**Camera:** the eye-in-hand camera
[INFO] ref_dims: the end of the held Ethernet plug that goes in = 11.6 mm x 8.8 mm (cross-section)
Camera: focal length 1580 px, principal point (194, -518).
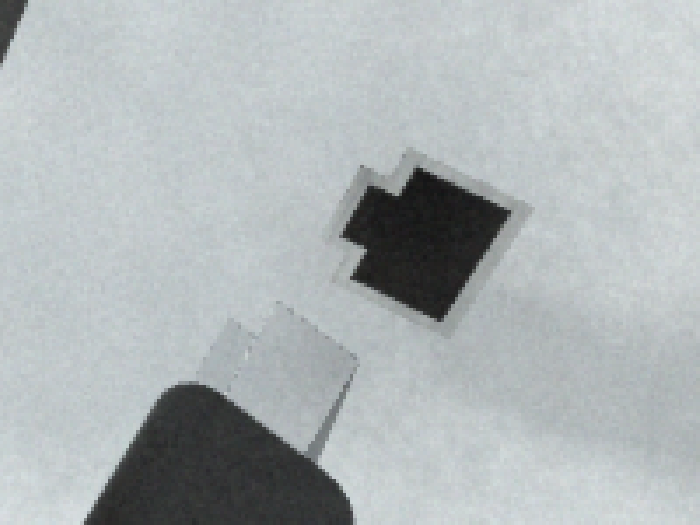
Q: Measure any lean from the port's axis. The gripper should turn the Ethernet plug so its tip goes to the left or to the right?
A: So the tip goes to the left.

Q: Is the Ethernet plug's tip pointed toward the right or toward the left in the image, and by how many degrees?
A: Toward the right, 8°

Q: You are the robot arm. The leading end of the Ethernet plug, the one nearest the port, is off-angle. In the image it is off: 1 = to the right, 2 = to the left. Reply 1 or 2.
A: 1

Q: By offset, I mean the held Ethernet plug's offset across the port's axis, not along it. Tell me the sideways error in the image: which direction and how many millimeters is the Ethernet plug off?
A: Left, 8.4 mm

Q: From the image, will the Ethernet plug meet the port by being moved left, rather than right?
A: No

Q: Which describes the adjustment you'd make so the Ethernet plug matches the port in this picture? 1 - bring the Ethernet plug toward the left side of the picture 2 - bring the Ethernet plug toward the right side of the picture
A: 2

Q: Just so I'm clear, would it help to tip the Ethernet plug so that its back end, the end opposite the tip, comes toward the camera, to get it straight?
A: No

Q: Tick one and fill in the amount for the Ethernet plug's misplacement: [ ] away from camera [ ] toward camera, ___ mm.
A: Away from camera, 5.3 mm

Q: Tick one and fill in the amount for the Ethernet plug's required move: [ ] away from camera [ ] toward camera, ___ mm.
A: Toward camera, 5.3 mm

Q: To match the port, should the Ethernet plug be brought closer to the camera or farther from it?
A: Closer
